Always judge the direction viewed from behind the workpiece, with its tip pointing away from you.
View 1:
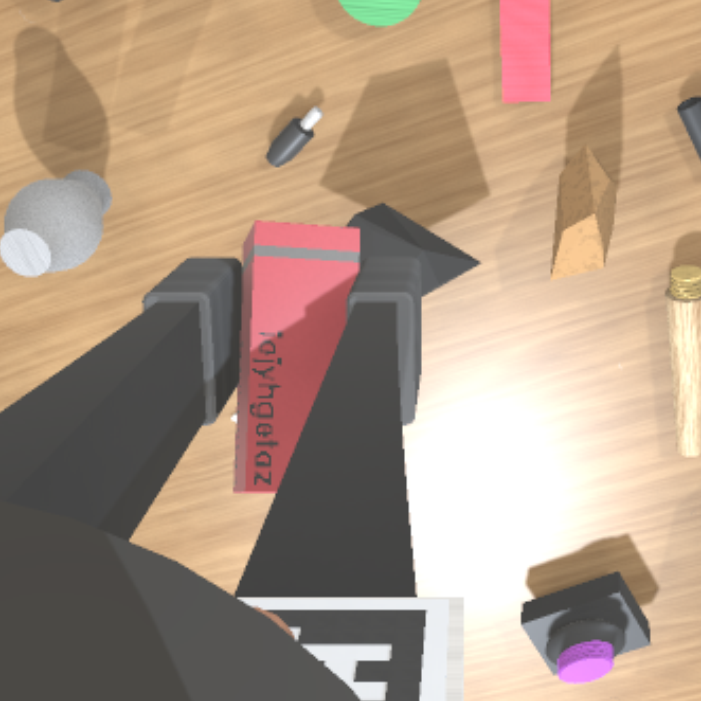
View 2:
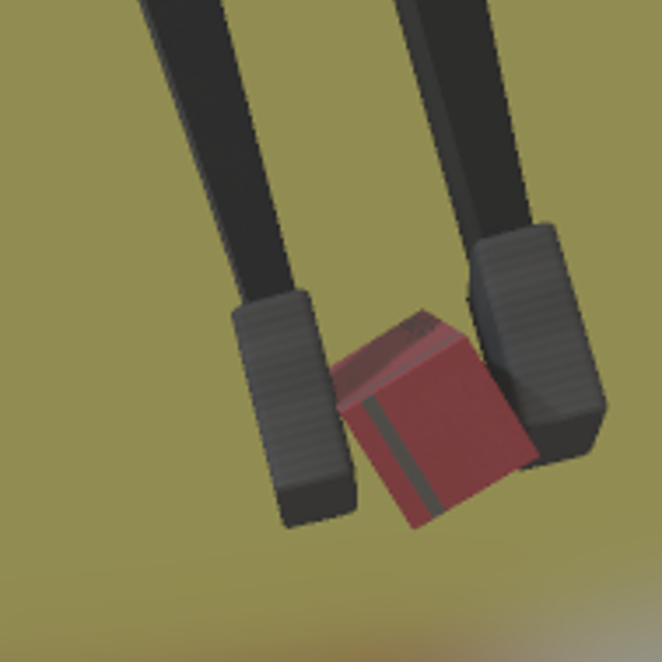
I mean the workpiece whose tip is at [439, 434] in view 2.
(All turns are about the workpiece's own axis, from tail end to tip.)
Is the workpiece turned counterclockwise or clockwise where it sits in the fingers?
clockwise
